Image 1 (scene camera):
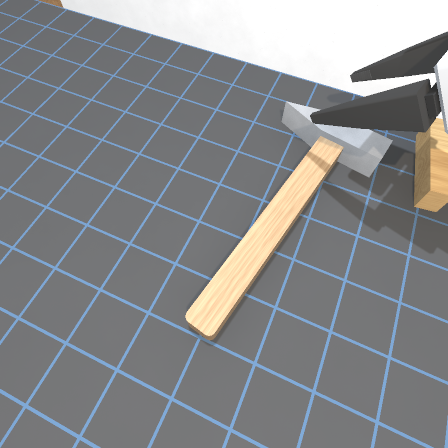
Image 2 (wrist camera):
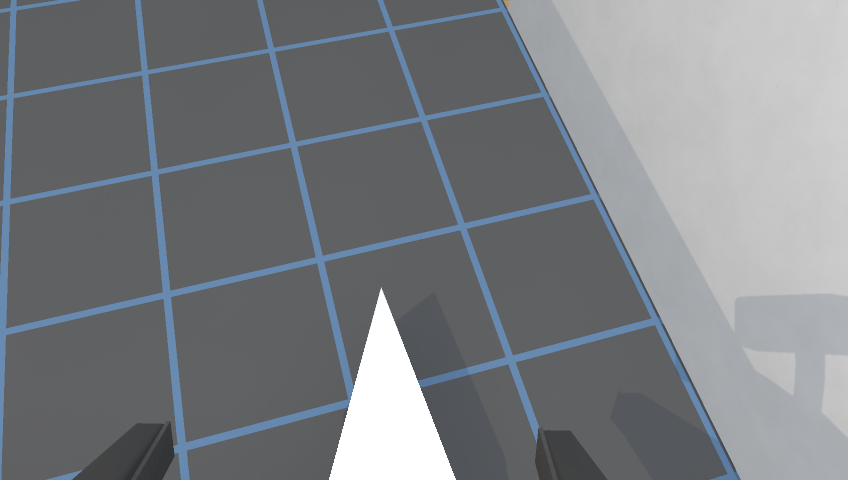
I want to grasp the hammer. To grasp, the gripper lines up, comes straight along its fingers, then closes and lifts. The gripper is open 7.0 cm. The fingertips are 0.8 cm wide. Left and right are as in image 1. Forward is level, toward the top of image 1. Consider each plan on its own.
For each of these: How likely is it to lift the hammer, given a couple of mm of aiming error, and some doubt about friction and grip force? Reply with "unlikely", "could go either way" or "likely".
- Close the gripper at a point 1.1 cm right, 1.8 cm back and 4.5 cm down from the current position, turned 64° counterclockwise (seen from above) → unlikely
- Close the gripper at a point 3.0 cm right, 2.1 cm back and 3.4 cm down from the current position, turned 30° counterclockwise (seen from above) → unlikely
